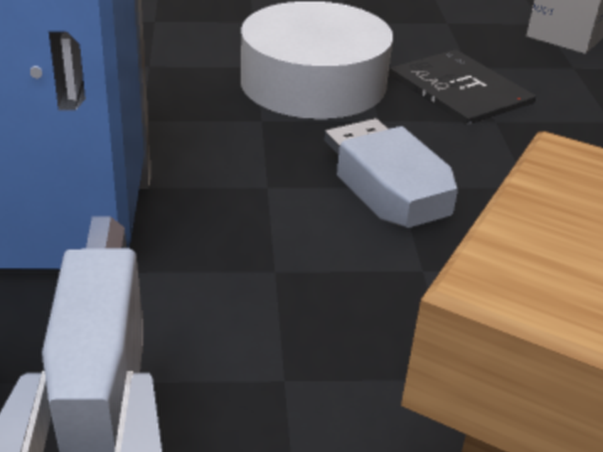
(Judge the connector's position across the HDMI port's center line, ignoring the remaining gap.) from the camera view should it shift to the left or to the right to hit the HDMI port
to the left

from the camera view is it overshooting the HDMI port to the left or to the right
to the right

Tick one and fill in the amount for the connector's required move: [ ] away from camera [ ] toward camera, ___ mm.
Toward camera, 11 mm

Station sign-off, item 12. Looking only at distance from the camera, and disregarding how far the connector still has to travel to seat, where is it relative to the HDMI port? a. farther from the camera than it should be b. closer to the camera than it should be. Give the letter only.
a
